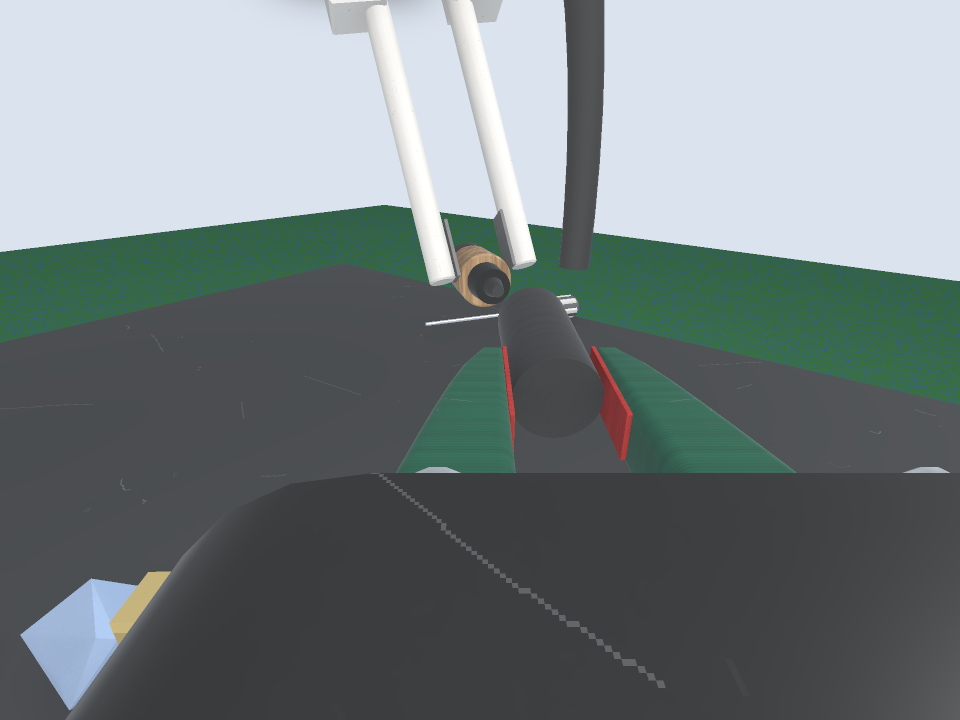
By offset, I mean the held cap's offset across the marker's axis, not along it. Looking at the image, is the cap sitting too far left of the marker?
No
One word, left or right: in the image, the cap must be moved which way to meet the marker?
left
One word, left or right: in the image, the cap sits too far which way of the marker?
right
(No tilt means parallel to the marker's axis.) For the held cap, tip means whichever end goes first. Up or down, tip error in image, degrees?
Up 6.8°
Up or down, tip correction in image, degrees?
Down 6.8°
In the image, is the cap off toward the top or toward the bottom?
Bottom
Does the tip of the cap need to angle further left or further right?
Further left
